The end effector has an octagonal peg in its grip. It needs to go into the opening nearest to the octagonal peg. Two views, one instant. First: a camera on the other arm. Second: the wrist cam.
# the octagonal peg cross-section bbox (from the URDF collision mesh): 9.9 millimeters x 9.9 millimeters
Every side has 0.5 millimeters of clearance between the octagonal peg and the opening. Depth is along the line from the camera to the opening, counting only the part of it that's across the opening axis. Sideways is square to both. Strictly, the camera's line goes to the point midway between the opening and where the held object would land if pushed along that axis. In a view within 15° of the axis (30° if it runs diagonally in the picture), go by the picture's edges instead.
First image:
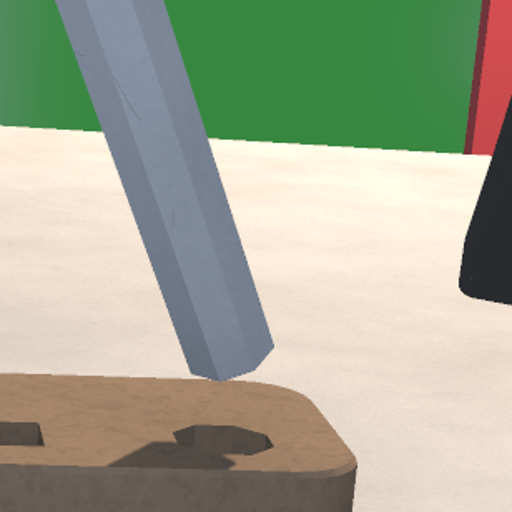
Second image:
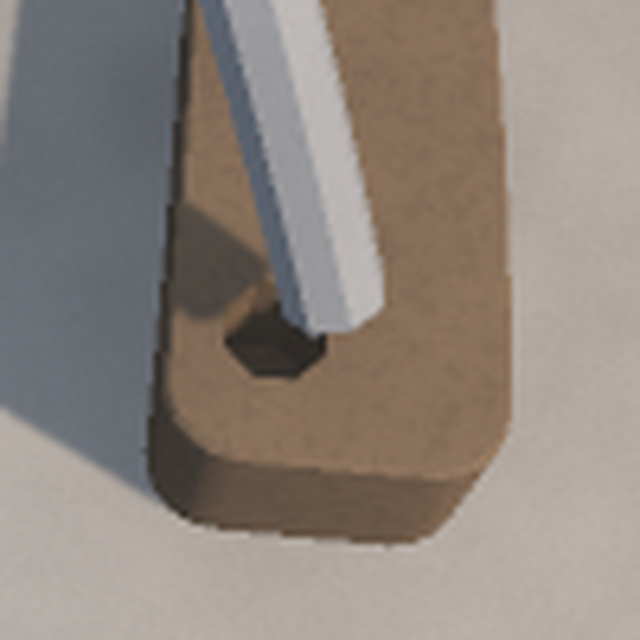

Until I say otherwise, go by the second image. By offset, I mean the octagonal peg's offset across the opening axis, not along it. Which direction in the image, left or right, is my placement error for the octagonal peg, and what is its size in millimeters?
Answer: Right, 4.7 mm
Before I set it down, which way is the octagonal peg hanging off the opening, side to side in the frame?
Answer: Right
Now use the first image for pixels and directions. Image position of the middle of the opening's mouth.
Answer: (223, 439)
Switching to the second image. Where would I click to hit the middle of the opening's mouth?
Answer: (276, 330)
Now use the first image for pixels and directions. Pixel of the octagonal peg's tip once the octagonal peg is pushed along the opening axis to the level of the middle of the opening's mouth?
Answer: (223, 427)
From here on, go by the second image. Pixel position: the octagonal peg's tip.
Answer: (335, 303)
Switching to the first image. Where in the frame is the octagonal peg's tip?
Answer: (230, 352)
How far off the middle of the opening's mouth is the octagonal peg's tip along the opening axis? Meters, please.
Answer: 0.0091 m
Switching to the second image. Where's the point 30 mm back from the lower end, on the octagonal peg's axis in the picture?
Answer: (272, 44)
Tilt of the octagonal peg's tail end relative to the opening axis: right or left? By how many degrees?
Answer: Left, 26.4°
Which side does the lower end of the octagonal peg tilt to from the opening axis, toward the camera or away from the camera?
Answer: Toward
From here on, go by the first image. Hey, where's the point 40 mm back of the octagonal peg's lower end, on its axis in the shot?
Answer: (129, 57)
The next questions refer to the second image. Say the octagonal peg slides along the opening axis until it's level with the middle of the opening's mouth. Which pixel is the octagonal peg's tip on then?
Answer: (319, 342)
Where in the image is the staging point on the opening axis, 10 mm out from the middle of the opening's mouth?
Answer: (291, 286)
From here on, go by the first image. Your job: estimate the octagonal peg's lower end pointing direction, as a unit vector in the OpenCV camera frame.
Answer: [0.32, 0.72, 0.61]
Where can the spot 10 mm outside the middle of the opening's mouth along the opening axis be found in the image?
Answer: (230, 354)
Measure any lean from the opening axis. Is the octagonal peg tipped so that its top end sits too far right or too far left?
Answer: left
